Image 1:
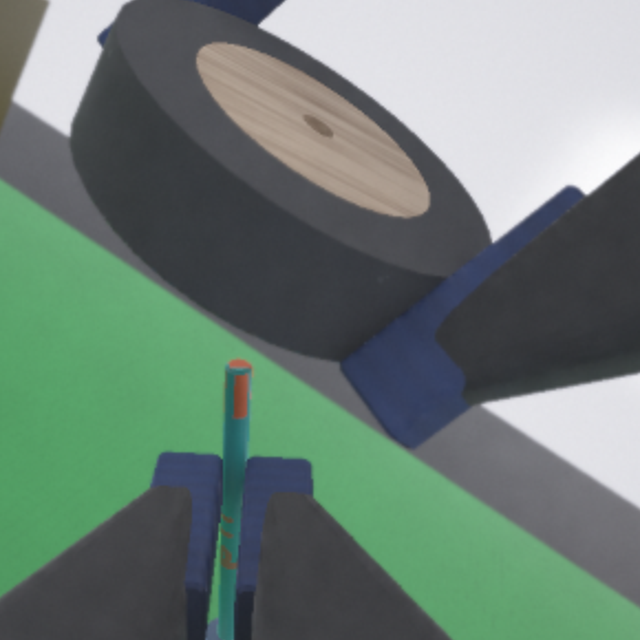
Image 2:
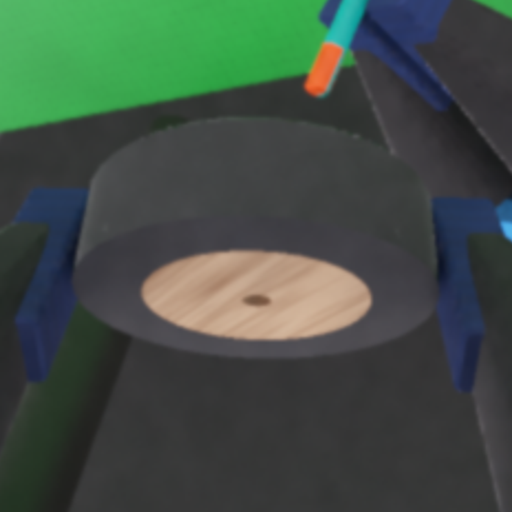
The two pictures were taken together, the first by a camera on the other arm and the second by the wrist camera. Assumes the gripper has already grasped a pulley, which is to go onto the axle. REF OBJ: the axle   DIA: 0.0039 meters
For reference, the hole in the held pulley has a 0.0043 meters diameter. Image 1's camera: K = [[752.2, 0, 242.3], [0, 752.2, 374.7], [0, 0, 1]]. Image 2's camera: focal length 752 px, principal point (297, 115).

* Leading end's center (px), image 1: (258, 219)
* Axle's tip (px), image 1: (238, 364)
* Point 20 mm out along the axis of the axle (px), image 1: (244, 232)
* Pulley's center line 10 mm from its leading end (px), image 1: (300, 154)
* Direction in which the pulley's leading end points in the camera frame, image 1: [-0.49, 0.65, 0.58]
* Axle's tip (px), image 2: (315, 92)
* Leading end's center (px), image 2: (261, 211)
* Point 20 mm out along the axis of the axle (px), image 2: (265, 205)
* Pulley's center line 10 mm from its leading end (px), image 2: (258, 273)
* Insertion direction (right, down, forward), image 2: [0.39, -0.88, 0.27]
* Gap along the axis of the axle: 21.3 mm
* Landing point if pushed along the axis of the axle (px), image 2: (315, 87)
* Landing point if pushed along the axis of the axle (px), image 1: (251, 360)

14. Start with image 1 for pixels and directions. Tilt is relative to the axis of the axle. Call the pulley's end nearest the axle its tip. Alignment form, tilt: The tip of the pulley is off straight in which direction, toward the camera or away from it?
The tip is off straight by 6.8° away from the camera.

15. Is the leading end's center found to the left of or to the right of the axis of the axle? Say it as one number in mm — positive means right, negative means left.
1.7

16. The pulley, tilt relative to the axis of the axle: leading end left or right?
Left

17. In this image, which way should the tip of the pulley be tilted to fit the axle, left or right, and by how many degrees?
Right, 27.4 degrees

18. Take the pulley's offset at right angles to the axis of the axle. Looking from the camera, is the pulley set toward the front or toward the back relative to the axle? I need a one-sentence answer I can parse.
It is set toward the back.

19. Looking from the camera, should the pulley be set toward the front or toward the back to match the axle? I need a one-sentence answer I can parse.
It should be set toward the front.

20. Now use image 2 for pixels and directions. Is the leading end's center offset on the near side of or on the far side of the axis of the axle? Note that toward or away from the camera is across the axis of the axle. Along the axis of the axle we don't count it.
Near side

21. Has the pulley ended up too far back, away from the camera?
No
